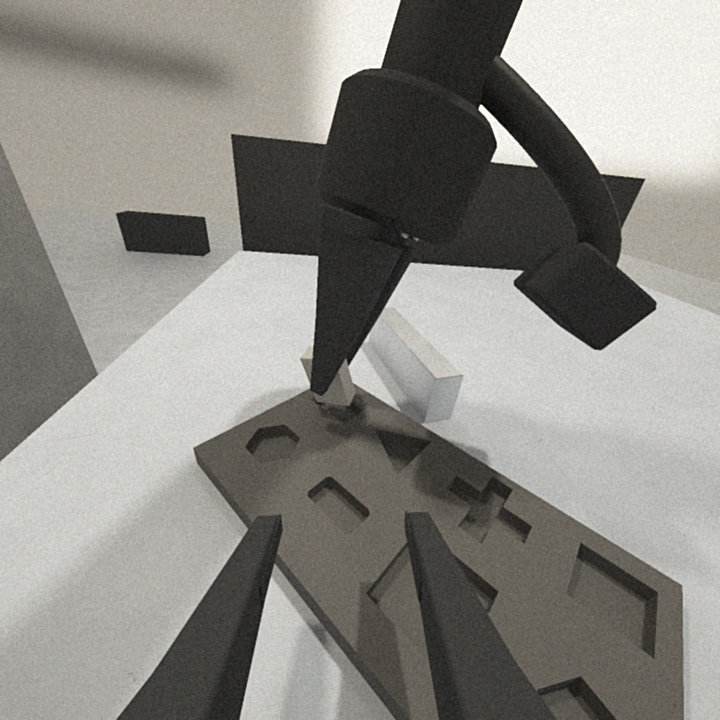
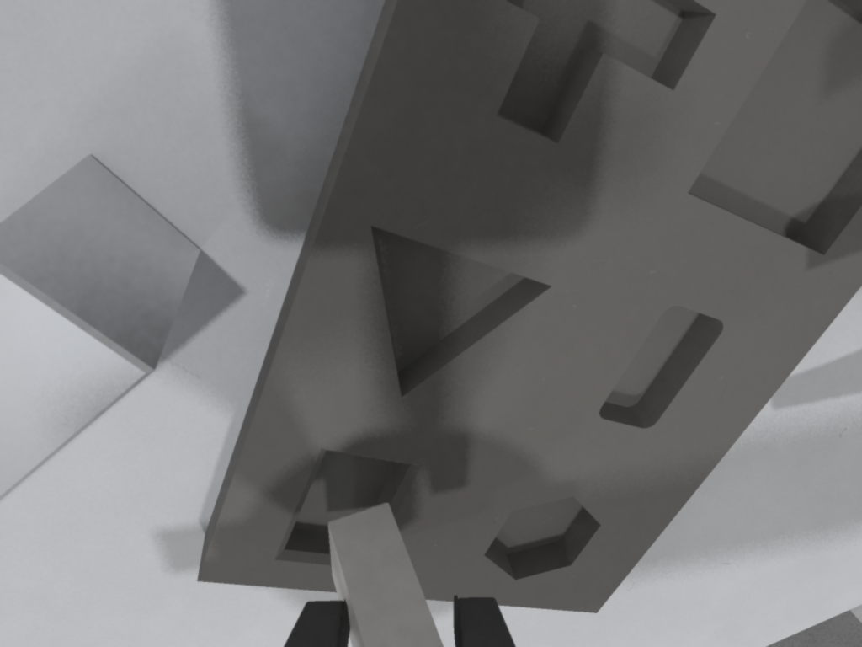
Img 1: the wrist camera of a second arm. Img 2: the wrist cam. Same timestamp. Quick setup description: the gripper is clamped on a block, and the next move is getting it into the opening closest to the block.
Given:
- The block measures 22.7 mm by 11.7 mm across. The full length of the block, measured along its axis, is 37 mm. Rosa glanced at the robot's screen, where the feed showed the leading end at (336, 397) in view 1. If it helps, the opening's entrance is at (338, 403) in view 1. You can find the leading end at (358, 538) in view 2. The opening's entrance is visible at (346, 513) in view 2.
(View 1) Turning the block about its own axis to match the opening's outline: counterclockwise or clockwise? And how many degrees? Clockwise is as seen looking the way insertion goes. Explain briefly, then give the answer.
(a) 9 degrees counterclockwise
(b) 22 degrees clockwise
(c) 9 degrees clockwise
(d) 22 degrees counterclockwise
Across its leading end, its midline runs from (321, 395) to (351, 399)
Matched to the opening, that would run from (325, 391) to (348, 404)
So it's rolled about 22° counterclockwise
So: b
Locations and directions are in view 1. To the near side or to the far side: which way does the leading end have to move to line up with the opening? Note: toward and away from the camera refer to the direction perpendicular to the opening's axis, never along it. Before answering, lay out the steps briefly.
View 1: leading end at (336, 397), opening at (338, 403)
View 2: leading end at (358, 538), opening at (346, 513)
Let g be the gap along the axis, d the offset away from view 1's camera, and s the offset to the right in view 1
s ≈ -1.5 mm
In view 1 it looks 3.8 mm out along the axis: 0.77 g + 0.64 d = 3.8
In view 2 it looks 1.9 mm across the axis (right is positive): -0.93 d - 0.36 s = 1.9
Solving: g = 6.2 mm, d = -1.5 mm
So: Far side
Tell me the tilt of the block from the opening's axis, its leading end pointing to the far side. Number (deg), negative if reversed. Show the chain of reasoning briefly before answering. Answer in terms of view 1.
Leading end at (336, 397)
10 mm back along its center line: (332, 386)
If it were straight, that would be at (337, 385)
The difference has a component of 1.0 px to the near side
At about 0.95 px/mm, that's 1.0 / 0.95 = 1.1 mm
Its back end leans asin(1.1 / 10) = 6° that way, so its leading end points to the far side
So: 6
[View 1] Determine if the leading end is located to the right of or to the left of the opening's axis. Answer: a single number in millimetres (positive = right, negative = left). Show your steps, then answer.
Leading end at (336, 397), opening at (338, 403)
Gap along the axis ≈ 6.1 mm
Pushed straight in, it lands at (335, 405)
Its miss has a component of 2.2 px left
Scale that way ≈ 1.53 px/mm
Offset = 2.2 / 1.53 = 1.4 mm
So: -1.4
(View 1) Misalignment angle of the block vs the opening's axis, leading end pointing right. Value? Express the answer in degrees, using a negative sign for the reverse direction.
16
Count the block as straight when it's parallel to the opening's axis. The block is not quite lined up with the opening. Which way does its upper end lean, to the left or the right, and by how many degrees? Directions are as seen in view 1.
To the left, 16°
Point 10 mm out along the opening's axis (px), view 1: (339, 391)
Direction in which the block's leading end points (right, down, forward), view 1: [0.19, 0.78, 0.60]
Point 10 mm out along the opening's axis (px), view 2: (350, 554)
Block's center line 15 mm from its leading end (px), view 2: (382, 612)
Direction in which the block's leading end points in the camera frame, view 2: [-0.38, -0.65, 0.66]
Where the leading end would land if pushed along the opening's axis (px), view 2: (355, 515)
